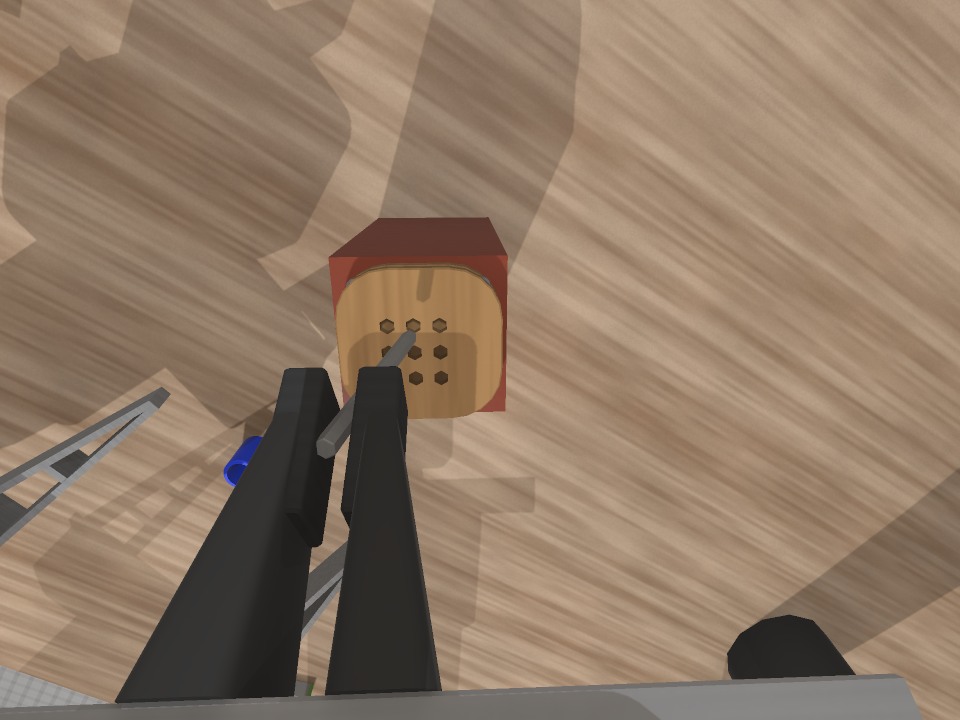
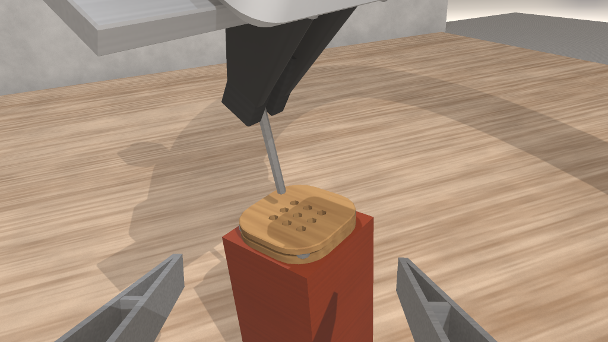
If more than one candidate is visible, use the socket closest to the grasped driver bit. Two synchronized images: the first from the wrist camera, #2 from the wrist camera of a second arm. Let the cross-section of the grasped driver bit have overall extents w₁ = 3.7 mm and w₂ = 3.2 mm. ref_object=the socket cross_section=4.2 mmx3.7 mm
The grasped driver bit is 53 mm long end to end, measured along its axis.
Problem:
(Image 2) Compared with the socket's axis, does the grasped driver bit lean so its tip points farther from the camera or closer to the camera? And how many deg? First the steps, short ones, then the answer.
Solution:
Tip at (281, 192)
30 mm back along its center line: (266, 128)
If it were straight, that would be at (274, 123)
The difference has a component of 3.2 px closer to the camera
At about 0.94 px/mm, that's 3.2 / 0.94 = 3.4 mm
Its rear end leans asin(3.4 / 30) = 7° that way, so its tip points farther from the camera
So: 7 degrees farther
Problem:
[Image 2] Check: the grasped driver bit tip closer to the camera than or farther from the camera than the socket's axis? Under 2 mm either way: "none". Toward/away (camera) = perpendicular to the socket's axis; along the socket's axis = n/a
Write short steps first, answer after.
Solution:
Image 2: tip at (281, 192), socket at (284, 210)
Image 1: tip at (409, 336), socket at (413, 326)
Let g be the gap along the axis, d the offset away from image 2's camera, and s the offset to the right in image 2
s ≈ -0.1 mm
In image 2 it looks 7.4 mm out along the axis: 0.85 g + 0.53 d = 7.4
In image 1 it looks 2.7 mm out along the axis: 0.31 g - 0.83 d + 0.46 s = 2.7
Solving: g = 8.7 mm, d = 0.0 mm
So: none
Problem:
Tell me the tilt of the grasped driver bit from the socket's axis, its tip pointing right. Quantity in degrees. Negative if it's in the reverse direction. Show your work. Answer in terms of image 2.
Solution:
Tip at (281, 192)
30 mm back along its center line: (266, 128)
If it were straight, that would be at (274, 123)
The difference has a component of 8.6 px left
At about 2.68 px/mm, that's 8.6 / 2.68 = 3.2 mm
Its rear end leans asin(3.2 / 30) = 6° that way, so its tip points right
So: 6
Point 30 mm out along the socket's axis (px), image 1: (402, 369)
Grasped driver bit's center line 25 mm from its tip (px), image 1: (379, 376)
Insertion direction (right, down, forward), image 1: [-0.04, -0.35, 0.94]
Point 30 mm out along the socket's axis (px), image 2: (276, 144)
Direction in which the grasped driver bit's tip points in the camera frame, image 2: [0.17, 0.81, 0.56]
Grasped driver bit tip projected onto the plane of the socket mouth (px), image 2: (283, 210)
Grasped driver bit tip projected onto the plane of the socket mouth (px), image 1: (412, 326)
